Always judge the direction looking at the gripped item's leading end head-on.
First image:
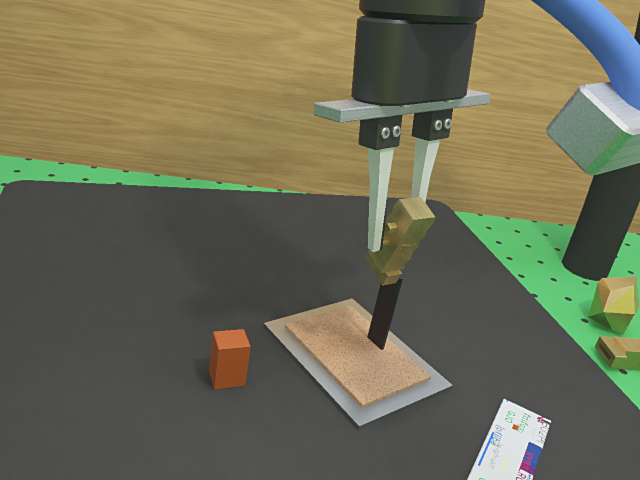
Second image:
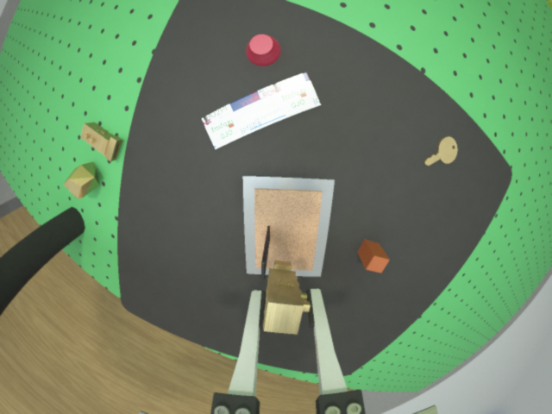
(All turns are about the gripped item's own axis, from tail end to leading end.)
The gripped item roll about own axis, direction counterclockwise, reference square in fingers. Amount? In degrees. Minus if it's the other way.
+10
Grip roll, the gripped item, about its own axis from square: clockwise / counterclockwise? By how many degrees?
Counterclockwise, 10°
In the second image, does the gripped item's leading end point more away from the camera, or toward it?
Away
